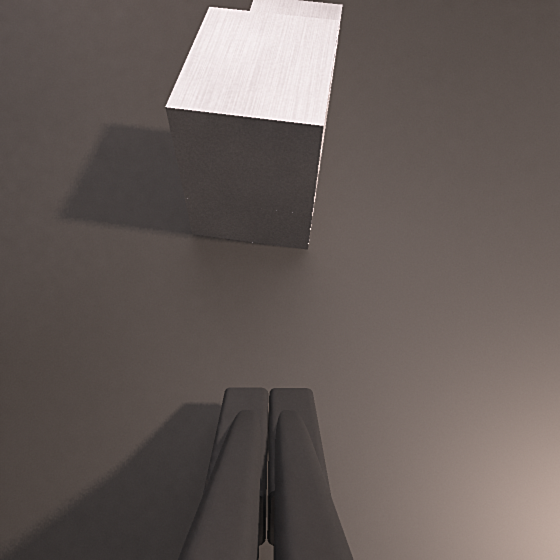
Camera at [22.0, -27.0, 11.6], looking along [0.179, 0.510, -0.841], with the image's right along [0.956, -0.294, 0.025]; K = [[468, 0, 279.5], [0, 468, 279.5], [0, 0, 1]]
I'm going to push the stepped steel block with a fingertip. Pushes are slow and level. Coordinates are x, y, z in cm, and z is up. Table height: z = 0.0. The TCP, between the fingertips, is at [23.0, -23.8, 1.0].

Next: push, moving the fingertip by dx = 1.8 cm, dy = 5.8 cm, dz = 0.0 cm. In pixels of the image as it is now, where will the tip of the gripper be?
[271, 206]

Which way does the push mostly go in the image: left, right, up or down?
up

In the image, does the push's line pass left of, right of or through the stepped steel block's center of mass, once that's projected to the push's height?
Through it

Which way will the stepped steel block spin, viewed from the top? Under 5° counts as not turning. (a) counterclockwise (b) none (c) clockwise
b

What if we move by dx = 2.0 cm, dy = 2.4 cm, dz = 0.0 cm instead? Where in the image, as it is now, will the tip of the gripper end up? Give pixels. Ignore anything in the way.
[314, 299]

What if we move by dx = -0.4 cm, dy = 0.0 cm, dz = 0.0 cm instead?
[251, 412]

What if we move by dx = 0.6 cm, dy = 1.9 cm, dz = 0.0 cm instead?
[269, 331]
